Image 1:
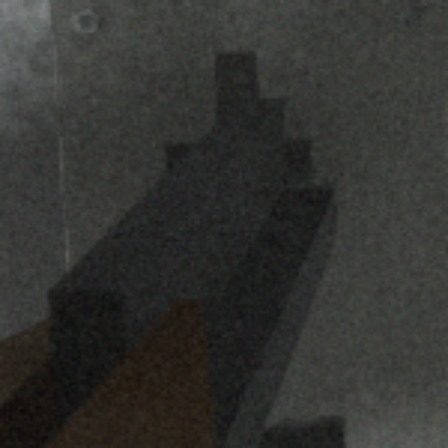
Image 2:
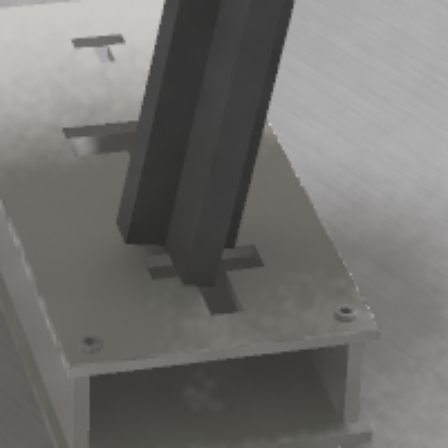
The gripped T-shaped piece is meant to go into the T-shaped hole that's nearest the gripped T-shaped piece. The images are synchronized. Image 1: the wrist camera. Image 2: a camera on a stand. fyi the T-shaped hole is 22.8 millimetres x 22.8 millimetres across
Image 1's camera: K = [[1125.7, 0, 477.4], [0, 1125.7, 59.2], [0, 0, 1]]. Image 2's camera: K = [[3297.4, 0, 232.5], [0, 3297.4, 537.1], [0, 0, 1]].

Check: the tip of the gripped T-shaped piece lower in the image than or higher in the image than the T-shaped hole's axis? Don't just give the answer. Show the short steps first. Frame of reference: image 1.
Leading end at x=264, y=167, T-shaped hole at x=237, y=122
Gap along the axis ≈ 2.2 mm
Pushed straight in, it lands at x=264, y=164
Its miss has a component of 42.8 px down in the image
Scale that way ≈ 6.08 px/mm
Offset = 42.8 / 6.08 = 7.0 mm
Answer: Lower

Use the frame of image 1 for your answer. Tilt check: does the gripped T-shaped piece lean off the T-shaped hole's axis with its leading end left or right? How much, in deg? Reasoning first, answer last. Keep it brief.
Leading end at x=264, y=167
50 mm back along its center line: x=184, y=283
If it were straight, that would be at x=262, y=279
The difference has a component of 79.1 px left
At about 8.87 px/mm, that's 79.1 / 8.87 = 8.9 mm
Its back end leans asin(8.9 / 50) = 10° that way, so its leading end points right
Answer: Right, 10 degrees

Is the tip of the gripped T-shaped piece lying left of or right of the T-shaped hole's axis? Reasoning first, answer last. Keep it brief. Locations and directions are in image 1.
Leading end at x=264, y=167, T-shaped hole at x=237, y=122
Gap along the axis ≈ 2.2 mm
Pushed straight in, it lands at x=264, y=164
Its miss has a component of 25.6 px right
Scale that way ≈ 6.37 px/mm
Offset = 25.6 / 6.37 = 4.0 mm
Answer: Right
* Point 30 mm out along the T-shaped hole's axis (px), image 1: x=231, y=172
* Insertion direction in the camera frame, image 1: [-0.18, -0.17, 0.97]
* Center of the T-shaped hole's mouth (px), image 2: x=212, y=281
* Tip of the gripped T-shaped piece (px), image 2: x=184, y=255
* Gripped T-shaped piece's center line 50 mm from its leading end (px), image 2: x=237, y=28
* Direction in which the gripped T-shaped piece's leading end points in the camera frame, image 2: [-0.21, 0.80, 0.56]
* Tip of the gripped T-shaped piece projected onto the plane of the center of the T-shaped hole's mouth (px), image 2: x=183, y=264
